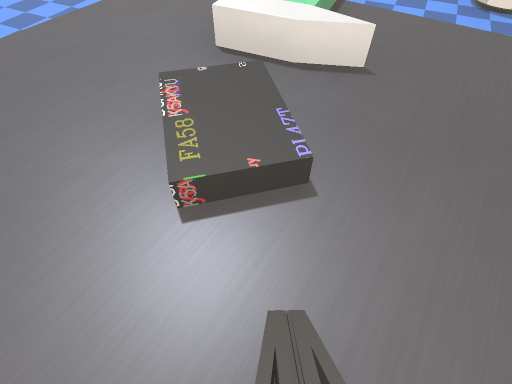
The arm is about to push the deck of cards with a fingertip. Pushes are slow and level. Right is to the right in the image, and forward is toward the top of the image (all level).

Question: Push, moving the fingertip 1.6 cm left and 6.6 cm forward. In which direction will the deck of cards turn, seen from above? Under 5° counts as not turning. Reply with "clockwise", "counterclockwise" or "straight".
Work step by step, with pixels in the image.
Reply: The push goes from [285, 323] to [239, 166].
In the image, it goes mostly up.
The center of mass is at [226, 122].
The push's line passes through the center of mass.
Pushing up, through the center of mass, slides it with almost no turn.
Answer: straight

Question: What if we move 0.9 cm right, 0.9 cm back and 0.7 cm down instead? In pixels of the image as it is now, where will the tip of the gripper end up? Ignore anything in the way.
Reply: [314, 360]

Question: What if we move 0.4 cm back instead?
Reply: [286, 337]
